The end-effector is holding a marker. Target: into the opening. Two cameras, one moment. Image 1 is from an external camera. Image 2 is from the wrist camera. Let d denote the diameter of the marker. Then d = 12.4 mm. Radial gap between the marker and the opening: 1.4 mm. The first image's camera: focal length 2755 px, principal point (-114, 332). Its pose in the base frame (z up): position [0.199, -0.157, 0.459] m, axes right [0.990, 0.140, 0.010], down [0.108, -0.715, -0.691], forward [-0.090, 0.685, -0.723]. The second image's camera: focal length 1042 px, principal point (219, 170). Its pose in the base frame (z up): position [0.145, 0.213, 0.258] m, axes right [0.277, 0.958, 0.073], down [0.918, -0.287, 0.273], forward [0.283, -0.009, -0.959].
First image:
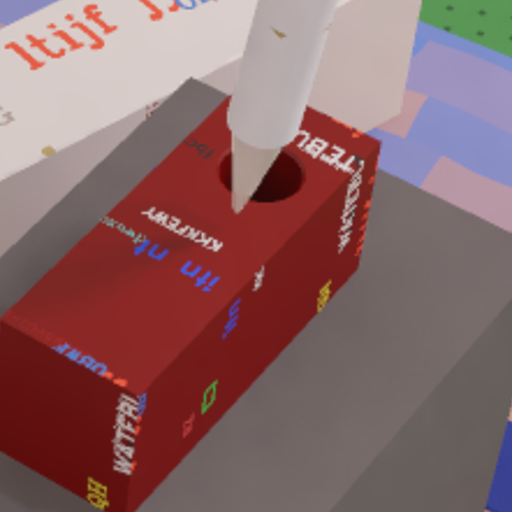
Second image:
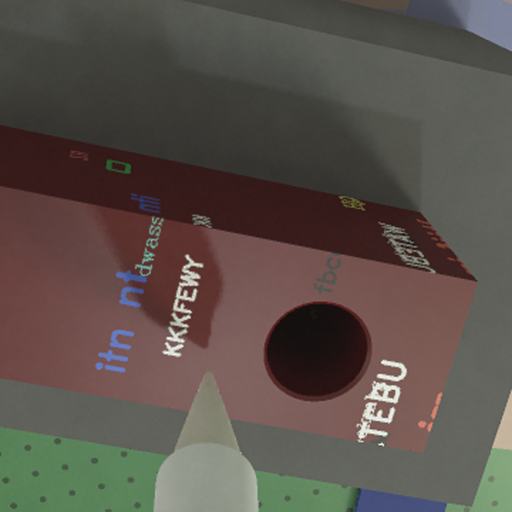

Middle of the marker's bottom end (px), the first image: (236, 210)
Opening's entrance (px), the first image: (260, 171)
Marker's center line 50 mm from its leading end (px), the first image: (293, 14)
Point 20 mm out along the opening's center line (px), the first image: (273, 88)
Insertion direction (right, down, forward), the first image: [-0.01, 0.69, 0.72]
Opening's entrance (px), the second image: (317, 352)
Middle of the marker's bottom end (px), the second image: (208, 375)
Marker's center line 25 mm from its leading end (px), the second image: (206, 490)
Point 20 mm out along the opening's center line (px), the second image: (342, 419)
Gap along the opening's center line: 0.50 cm
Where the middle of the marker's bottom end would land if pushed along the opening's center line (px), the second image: (206, 359)
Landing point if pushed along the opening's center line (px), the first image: (234, 230)
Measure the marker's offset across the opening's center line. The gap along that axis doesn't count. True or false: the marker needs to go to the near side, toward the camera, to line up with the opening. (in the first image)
False
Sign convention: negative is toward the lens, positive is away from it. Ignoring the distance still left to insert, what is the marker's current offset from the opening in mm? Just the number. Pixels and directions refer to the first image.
-16.4
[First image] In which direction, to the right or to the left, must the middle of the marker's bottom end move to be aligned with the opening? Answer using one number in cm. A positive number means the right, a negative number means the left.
0.33
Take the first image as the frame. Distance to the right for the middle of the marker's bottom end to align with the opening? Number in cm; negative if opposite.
0.33
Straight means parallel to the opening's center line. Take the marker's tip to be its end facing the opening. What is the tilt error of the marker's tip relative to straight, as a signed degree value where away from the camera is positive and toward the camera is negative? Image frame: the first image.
+5.7°
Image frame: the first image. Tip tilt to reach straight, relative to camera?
5.7° toward the camera.
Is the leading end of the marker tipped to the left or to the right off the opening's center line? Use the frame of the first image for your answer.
Left
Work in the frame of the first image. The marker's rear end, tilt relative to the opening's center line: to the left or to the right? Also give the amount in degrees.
Right, 5.4°
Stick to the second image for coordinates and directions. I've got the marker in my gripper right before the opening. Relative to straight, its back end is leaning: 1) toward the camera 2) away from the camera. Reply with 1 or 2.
2
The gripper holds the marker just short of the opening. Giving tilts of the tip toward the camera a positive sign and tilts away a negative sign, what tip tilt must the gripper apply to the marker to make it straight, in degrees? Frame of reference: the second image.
-5.4°
